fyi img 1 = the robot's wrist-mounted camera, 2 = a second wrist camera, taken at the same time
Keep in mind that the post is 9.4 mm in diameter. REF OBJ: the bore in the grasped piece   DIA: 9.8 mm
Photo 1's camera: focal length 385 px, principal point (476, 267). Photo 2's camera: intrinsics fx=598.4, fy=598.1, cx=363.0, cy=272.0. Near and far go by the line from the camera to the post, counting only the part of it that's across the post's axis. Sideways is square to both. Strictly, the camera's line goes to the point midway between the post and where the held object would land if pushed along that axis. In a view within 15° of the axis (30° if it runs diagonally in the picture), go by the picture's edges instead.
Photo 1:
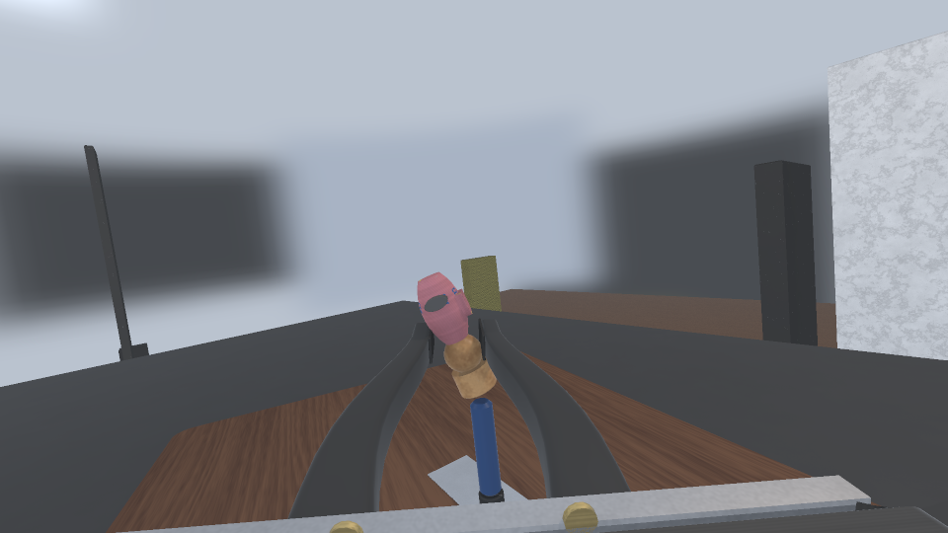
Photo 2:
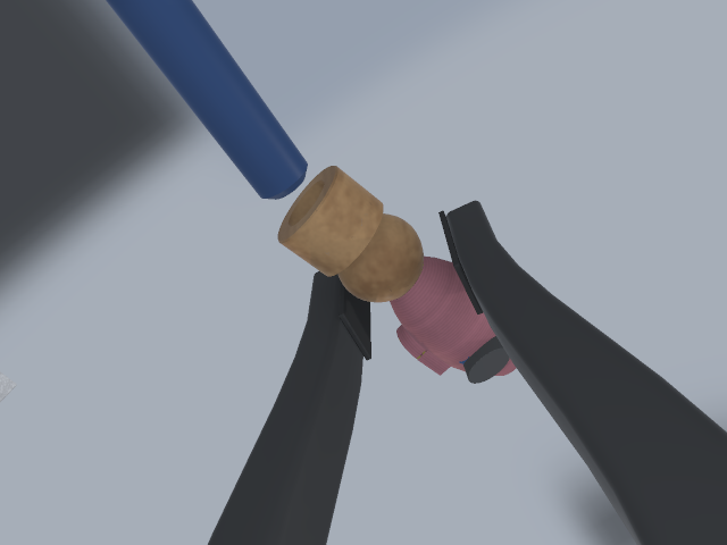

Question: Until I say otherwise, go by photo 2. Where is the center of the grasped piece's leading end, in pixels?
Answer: (306, 202)
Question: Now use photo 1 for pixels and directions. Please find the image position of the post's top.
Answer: (480, 401)
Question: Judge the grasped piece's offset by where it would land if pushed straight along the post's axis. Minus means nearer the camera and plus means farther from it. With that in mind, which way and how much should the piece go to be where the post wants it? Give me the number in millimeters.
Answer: -2.3 mm
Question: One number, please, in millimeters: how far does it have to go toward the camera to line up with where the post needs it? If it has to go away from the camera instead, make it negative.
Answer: +2.3 mm
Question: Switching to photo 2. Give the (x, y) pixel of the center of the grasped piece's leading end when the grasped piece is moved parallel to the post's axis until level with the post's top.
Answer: (289, 180)
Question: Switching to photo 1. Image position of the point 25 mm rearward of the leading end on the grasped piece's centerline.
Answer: (455, 335)
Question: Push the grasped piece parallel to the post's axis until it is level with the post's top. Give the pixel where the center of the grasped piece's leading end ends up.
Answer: (480, 398)
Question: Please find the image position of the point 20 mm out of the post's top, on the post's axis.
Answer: (475, 354)
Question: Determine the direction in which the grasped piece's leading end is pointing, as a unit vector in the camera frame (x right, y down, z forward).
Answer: [0.40, 0.91, 0.12]
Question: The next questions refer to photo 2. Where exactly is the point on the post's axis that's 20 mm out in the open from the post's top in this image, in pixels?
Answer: (353, 272)
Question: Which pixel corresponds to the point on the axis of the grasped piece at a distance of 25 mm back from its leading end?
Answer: (411, 282)
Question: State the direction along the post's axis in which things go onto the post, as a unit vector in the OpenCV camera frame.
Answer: [-0.52, -0.70, -0.49]
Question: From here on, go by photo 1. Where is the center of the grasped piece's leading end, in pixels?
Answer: (479, 387)
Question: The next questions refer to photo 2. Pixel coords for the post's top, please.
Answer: (288, 186)
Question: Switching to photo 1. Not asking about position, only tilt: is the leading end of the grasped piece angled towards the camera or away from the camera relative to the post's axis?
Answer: Away
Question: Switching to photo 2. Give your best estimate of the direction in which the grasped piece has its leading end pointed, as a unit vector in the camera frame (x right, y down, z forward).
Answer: [-0.75, -0.55, -0.37]
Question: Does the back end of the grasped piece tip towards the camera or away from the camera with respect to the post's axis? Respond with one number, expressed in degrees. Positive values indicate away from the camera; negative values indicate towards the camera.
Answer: -7
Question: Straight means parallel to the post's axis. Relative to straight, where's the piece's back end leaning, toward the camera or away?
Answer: It's leaning toward the camera.
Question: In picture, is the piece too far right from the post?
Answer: Yes
